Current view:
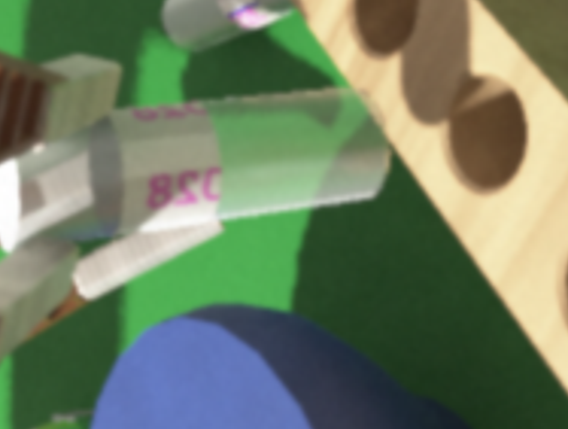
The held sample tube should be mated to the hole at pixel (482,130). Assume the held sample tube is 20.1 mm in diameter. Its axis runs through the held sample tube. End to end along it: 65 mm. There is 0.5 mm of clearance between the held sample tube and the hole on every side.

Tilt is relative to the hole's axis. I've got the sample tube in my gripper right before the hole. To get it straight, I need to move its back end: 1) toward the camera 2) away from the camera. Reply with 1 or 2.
1

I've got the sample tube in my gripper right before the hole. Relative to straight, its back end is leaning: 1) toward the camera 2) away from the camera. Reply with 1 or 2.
2

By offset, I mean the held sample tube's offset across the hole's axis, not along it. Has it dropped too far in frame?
Yes

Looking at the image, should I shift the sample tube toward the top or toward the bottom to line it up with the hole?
Shift it toward the top of the image.

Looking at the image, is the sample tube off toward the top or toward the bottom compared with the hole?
It's off toward the bottom of the image.

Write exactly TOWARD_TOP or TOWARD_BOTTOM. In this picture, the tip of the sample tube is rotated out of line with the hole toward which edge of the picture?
TOWARD_TOP

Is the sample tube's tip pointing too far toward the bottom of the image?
No

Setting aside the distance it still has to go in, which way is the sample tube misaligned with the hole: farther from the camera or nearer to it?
Farther

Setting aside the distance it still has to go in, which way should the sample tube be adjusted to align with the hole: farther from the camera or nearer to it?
Nearer

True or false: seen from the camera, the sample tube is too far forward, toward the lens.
False
